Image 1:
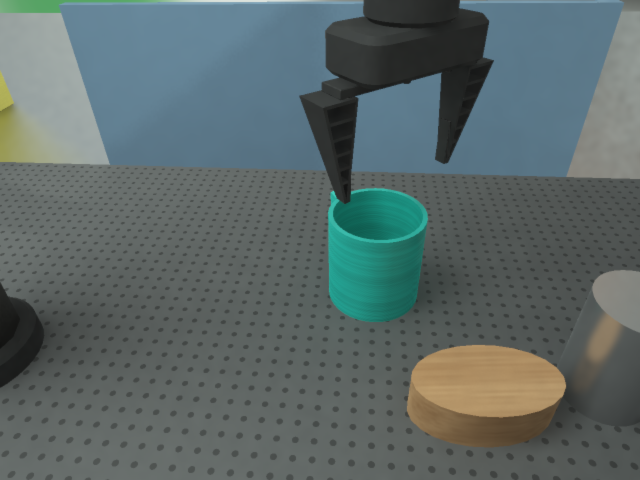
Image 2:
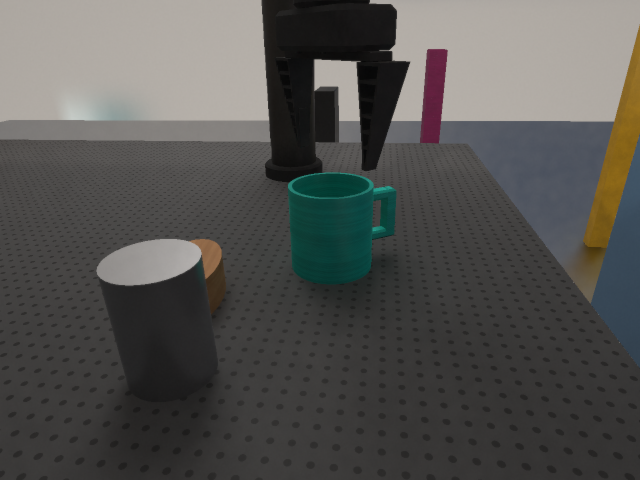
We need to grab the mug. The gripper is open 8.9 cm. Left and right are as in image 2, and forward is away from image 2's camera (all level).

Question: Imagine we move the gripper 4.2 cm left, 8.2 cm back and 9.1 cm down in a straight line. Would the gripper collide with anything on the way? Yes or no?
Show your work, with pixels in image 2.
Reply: Path of the gripper's tip: [332, 156] to [279, 308]
Height above the table: 10.6 cm to 1.5 cm
After 4.0 cm, a finger hits the mug at [292, 184].
Answer: Yes
